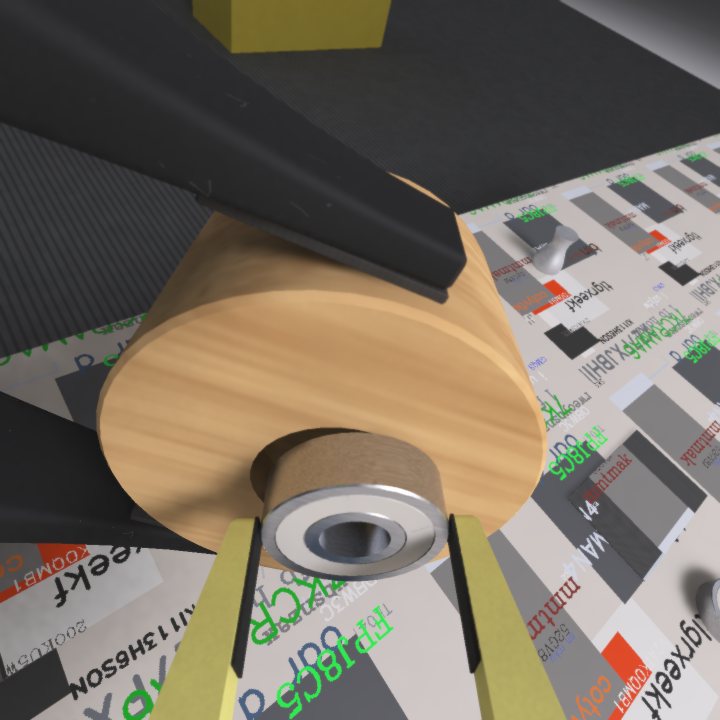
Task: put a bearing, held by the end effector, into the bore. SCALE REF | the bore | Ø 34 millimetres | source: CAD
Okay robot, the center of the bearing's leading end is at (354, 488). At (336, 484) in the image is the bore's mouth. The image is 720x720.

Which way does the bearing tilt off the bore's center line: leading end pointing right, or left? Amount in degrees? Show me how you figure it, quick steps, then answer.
Leading end at (354, 488)
10 mm back along its center line: (355, 537)
If it were straight, that would be at (352, 537)
The difference has a component of 2.4 px right
At about 5.59 px/mm, that's 2.4 / 5.59 = 0.4 mm
Its rear end leans asin(0.4 / 10) = 2° that way, so its leading end points left
Answer: Left, 2 degrees
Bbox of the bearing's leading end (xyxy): [268, 432, 440, 532]
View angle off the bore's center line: 56 degrees
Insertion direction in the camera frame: [0.02, -0.65, 0.76]
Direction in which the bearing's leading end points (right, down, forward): [-0.02, -0.65, 0.76]

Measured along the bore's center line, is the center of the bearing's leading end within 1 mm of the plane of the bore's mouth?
Yes
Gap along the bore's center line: 0.9 mm
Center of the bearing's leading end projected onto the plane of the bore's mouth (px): (354, 484)
